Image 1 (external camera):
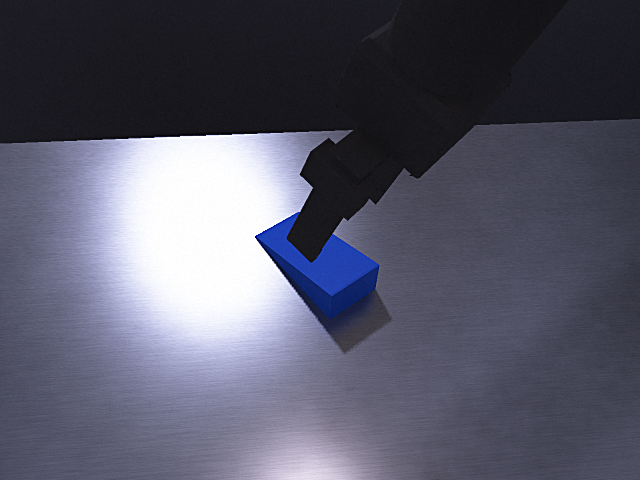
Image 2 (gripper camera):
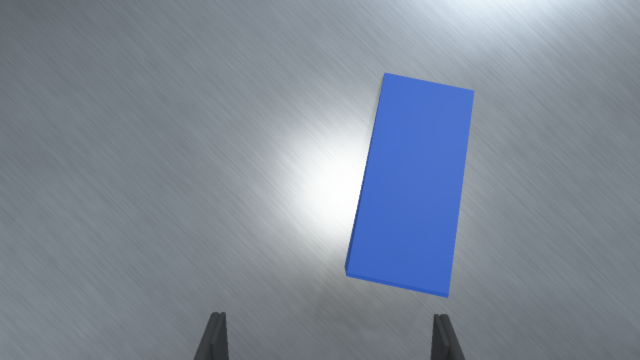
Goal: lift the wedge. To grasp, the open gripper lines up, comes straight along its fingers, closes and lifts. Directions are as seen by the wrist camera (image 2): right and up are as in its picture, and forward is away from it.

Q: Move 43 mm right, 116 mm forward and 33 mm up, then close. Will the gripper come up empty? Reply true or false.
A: false

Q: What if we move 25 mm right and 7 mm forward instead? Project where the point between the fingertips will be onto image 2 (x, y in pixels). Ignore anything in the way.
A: [406, 337]
